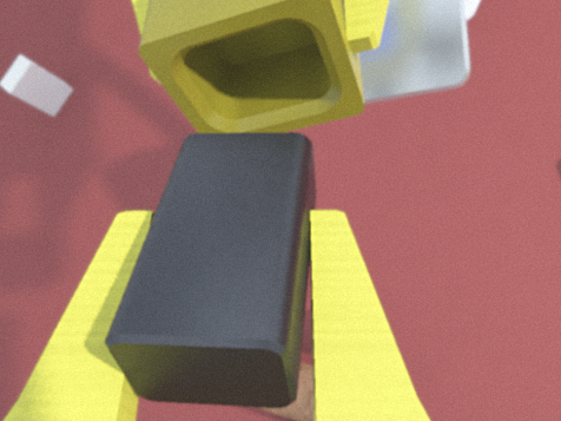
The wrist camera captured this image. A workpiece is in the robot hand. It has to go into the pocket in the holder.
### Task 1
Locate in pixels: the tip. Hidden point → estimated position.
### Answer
(252, 169)
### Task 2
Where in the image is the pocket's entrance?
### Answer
(258, 82)
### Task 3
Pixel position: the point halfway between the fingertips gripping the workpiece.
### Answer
(233, 218)
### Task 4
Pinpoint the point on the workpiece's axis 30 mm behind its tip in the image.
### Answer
(219, 312)
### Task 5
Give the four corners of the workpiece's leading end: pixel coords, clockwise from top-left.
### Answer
(185, 134), (308, 133), (313, 200), (204, 199)
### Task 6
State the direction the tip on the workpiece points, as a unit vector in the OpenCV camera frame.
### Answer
[0.09, -0.73, 0.68]
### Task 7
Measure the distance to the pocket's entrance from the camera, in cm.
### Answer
10.4 cm
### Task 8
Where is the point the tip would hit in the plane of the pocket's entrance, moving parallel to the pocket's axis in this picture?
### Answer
(255, 88)
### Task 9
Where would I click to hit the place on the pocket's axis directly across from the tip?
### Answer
(255, 163)
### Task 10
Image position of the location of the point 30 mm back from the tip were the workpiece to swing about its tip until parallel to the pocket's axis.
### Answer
(245, 334)
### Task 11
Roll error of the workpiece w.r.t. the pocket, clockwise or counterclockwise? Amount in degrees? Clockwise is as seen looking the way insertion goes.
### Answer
clockwise, 14°
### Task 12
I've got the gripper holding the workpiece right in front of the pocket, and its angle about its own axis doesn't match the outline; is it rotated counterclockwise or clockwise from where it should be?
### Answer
It's rotated 14° clockwise from where it should be.
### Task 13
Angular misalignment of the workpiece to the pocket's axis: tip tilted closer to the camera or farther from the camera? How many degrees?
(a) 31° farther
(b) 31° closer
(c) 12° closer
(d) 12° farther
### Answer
d
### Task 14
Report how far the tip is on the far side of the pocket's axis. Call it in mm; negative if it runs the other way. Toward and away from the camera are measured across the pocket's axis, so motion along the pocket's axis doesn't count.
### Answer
1
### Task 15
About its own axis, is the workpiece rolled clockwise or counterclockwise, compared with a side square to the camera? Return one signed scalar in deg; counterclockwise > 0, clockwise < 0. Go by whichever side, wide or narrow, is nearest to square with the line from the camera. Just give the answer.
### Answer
18
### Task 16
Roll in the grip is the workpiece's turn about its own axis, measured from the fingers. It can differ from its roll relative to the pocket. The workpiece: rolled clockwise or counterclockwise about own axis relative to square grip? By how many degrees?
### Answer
counterclockwise, 5°
